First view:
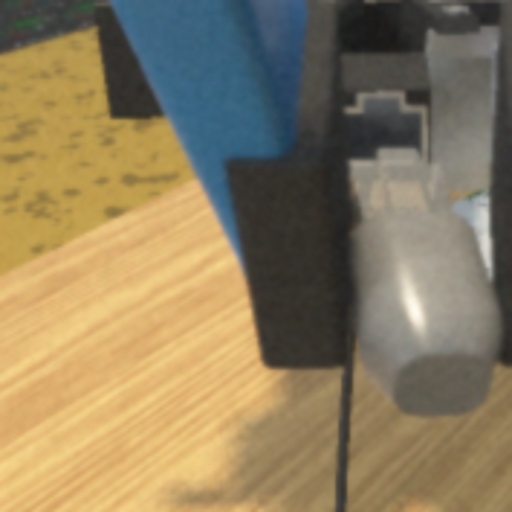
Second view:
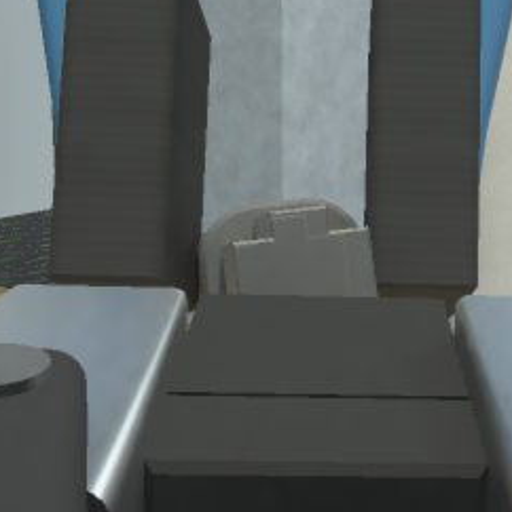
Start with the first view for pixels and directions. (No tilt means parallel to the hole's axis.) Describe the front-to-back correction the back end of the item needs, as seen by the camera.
Leaning toward the camera
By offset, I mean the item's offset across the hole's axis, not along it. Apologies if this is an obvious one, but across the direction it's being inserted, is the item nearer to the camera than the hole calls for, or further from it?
nearer
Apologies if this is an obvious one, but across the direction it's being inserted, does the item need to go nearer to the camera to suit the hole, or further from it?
further
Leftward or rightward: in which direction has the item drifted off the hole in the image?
Rightward
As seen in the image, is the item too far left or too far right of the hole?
Too far right
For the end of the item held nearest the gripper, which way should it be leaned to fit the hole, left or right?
left
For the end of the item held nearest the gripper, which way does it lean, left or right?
right
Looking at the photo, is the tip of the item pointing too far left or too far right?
It's pointing too far left.
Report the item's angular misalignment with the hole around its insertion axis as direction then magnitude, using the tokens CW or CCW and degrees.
CW 7
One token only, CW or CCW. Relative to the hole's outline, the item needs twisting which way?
CCW
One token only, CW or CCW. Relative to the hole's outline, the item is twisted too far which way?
CW
